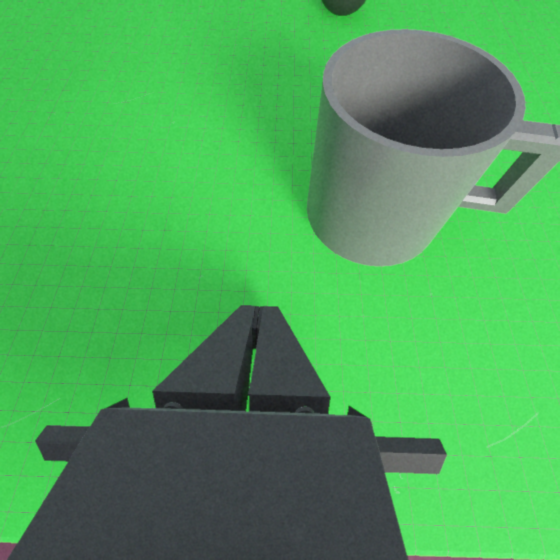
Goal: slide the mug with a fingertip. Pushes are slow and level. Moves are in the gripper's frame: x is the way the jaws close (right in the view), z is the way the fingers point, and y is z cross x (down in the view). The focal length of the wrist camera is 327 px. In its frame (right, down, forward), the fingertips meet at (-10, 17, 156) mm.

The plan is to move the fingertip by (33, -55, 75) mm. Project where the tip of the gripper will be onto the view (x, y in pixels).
(323, 171)

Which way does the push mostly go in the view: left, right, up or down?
up

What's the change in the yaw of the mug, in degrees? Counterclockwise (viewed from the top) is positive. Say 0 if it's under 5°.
-37

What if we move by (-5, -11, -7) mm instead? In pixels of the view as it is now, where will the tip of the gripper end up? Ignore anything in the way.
(248, 303)

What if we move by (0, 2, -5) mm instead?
(260, 324)

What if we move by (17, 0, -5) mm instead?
(295, 322)
